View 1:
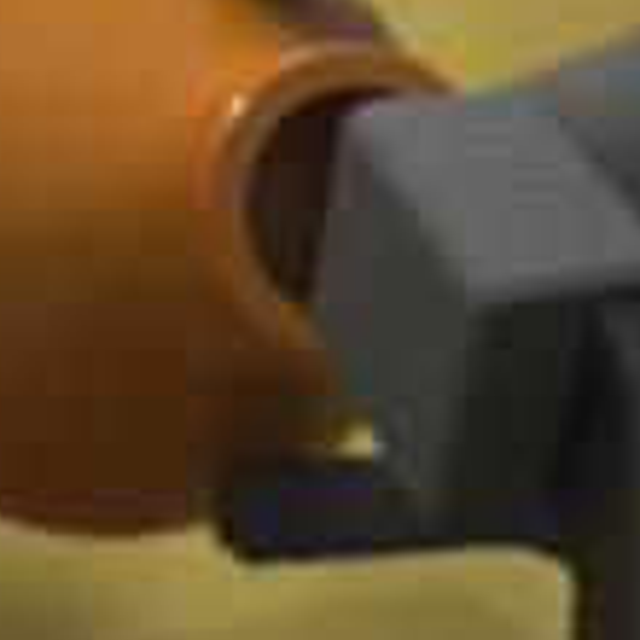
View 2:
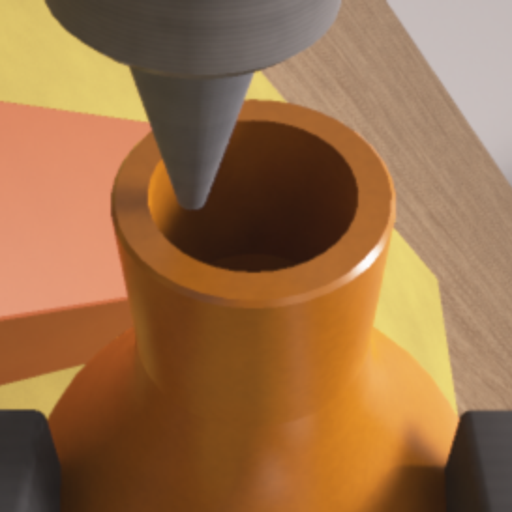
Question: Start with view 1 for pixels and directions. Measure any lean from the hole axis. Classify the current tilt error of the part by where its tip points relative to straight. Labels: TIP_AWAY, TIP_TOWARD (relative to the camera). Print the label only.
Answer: TIP_AWAY
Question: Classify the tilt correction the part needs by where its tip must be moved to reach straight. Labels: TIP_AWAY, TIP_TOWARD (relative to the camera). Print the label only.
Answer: TIP_TOWARD
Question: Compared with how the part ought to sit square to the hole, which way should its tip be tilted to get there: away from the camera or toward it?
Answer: Toward it
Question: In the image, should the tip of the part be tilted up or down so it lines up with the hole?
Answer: up
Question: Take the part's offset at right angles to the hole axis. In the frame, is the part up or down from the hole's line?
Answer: It's down from the line in the frame.
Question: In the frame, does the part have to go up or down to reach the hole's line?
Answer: It has to go up in the frame.
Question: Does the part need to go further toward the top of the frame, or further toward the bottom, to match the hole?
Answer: Further toward the top
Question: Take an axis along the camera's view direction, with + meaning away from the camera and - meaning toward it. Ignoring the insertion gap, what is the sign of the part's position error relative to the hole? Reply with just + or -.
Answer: +
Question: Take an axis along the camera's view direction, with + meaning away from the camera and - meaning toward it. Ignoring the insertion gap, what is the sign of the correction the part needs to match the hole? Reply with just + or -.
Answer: -
